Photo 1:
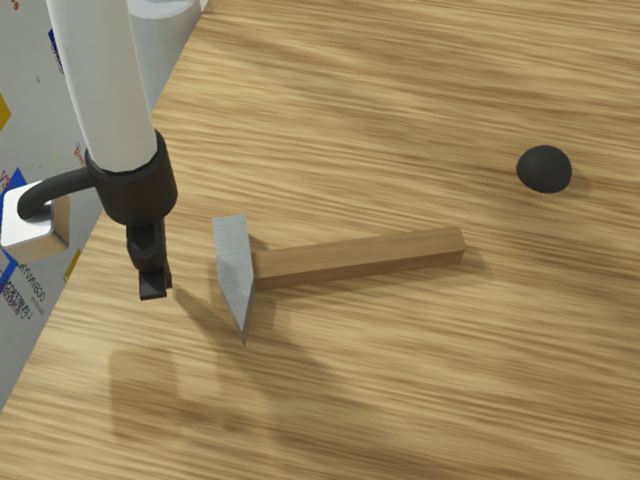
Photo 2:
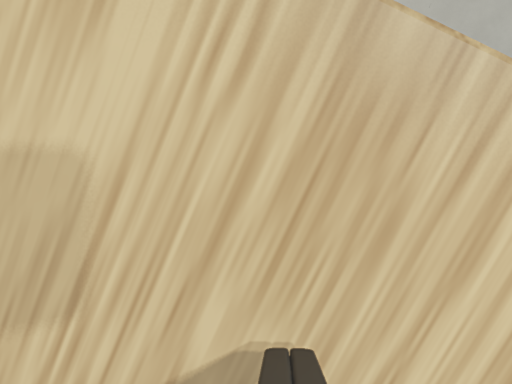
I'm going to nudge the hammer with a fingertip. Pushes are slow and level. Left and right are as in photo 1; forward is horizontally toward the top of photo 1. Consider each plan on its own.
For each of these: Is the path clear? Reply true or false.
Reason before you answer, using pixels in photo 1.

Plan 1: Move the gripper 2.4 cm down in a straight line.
Path of the gripper's tip: (169, 282) to (173, 296)
Height above the table: 0.7 cm to -1.6 cm
After 0.7 cm, a finger hits the table at (168, 287).
Answer: false

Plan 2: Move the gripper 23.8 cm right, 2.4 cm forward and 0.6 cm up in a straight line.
Path of the gripper's tip: (169, 282) to (449, 255)
Height above the table: 0.7 cm to 1.4 cm
After 4.0 cm, a finger hits the hammer at (218, 272).
Answer: false
